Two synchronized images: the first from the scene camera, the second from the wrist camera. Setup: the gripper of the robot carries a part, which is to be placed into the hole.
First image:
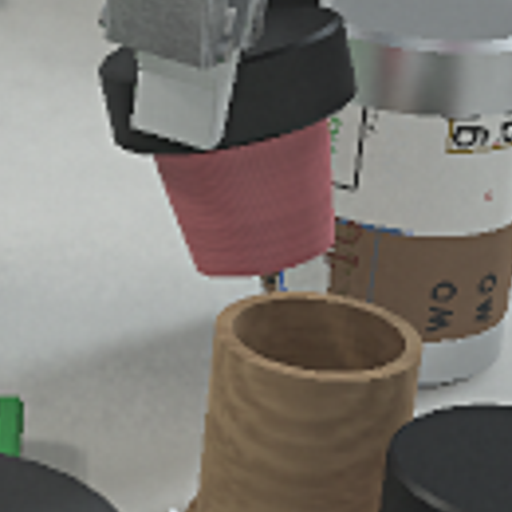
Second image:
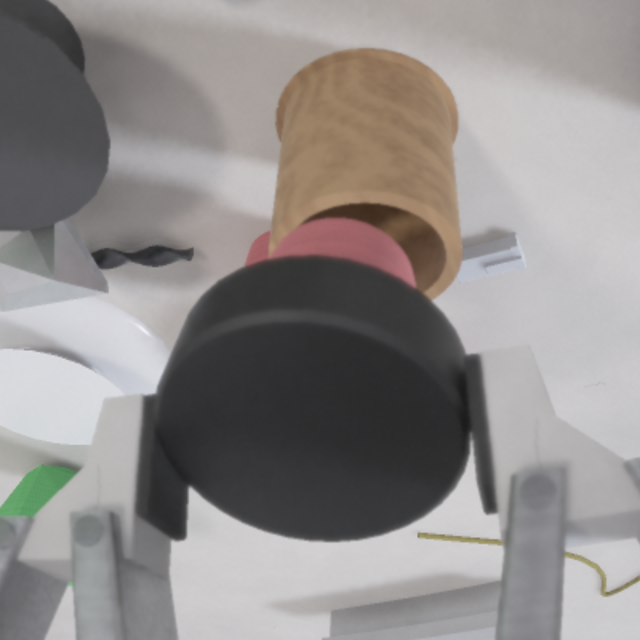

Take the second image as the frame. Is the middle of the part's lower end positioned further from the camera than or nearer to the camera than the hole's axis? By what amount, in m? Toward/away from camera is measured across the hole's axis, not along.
Nearer, 0.010 m

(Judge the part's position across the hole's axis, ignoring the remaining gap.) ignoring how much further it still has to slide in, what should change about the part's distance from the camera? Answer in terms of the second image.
make it farther

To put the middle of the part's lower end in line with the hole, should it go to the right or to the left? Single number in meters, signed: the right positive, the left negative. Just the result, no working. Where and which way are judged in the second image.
+0.004

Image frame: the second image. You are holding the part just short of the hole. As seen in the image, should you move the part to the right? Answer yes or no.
Yes

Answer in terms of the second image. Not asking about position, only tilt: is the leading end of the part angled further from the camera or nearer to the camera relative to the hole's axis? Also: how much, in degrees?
Further, 17°
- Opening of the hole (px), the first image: (318, 334)
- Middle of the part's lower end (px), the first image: (264, 252)
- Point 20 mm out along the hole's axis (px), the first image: (331, 232)
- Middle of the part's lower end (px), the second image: (340, 282)
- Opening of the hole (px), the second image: (365, 259)
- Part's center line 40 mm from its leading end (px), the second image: (308, 445)
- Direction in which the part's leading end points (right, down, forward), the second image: [0.11, -0.56, 0.82]
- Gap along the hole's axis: 0.014 m
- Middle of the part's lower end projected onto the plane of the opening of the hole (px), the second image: (342, 222)
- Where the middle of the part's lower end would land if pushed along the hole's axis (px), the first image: (257, 324)
